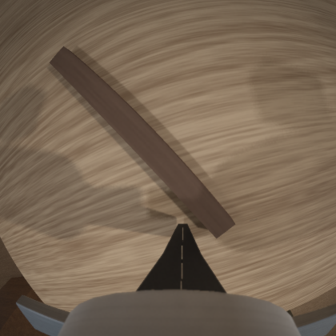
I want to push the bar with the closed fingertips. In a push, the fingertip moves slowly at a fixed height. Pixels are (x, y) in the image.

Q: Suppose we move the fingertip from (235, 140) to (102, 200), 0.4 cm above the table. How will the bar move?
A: It slides, and turns clockwise by about 40° (seen from above).
